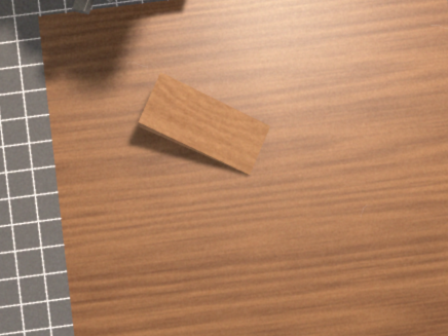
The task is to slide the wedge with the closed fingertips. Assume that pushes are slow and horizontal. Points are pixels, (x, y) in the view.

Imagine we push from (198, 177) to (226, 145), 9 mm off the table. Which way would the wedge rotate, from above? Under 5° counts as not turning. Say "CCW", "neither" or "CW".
CCW
